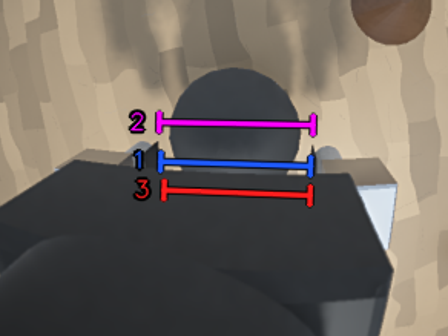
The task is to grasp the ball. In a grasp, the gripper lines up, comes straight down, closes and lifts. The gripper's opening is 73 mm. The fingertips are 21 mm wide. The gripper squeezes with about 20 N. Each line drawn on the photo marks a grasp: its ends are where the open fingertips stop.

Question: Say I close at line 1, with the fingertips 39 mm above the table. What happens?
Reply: It's held firmly, and lifts cleanly.
